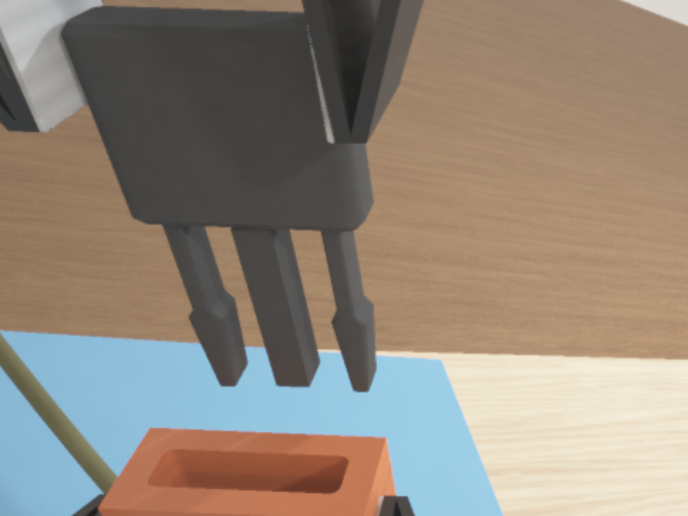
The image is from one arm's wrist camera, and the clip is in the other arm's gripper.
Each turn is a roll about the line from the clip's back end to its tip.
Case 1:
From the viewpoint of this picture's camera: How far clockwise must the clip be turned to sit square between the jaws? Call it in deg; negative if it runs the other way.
0.0
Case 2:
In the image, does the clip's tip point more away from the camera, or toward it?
away
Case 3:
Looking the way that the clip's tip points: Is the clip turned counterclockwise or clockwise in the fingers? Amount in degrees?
0.0 degrees
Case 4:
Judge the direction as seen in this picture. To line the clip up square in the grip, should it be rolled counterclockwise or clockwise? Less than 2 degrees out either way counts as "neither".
neither
